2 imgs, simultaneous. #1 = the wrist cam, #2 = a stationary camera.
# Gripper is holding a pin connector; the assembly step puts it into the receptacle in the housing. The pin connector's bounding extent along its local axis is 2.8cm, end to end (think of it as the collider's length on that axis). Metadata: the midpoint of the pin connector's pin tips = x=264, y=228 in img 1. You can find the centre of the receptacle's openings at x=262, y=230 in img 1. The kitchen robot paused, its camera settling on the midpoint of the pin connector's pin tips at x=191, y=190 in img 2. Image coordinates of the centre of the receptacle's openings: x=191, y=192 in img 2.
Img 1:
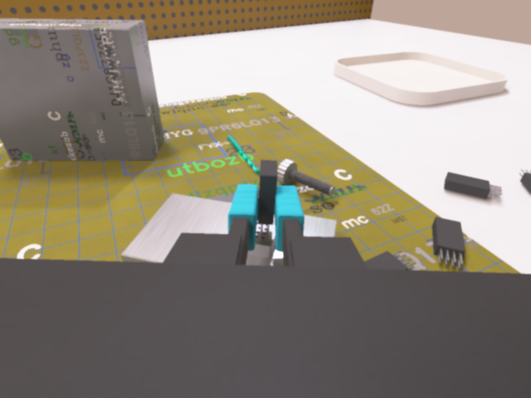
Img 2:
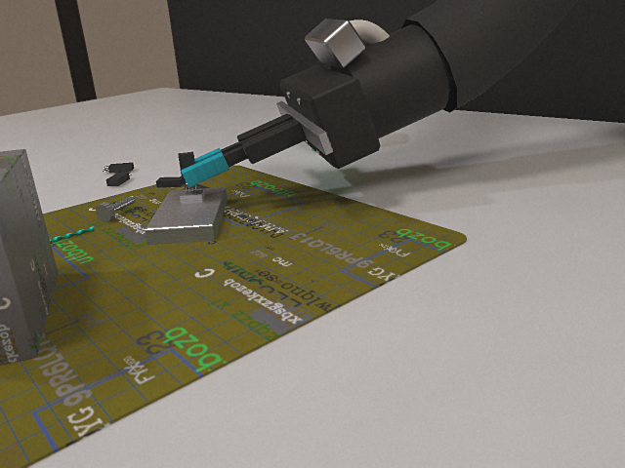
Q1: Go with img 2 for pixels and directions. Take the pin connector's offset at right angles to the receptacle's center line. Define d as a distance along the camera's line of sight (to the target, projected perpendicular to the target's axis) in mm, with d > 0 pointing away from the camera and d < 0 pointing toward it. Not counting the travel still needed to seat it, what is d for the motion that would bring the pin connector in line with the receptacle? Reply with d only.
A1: -1.1
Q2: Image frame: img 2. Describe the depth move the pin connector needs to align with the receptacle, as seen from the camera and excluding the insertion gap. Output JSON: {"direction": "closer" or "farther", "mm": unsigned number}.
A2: {"direction": "closer", "mm": 1.1}
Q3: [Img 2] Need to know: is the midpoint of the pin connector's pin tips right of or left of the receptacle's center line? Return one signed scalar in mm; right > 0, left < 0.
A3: -0.1
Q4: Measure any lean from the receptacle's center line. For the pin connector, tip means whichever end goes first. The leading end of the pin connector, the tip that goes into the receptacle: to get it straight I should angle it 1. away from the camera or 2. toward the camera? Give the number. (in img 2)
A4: 1
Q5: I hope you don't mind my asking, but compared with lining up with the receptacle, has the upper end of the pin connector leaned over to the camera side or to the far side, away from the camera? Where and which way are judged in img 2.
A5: Far side
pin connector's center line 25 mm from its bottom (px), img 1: x=268, y=175
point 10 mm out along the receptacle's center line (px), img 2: x=189, y=179
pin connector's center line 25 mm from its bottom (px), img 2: x=186, y=157
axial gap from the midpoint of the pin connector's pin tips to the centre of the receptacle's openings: 1.2 mm
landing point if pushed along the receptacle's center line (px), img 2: x=191, y=192
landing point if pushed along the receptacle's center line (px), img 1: x=264, y=230
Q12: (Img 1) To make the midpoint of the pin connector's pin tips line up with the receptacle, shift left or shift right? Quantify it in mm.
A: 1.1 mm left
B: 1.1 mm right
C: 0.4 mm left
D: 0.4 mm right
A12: A
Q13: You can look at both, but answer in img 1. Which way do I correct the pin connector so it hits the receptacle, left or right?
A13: left
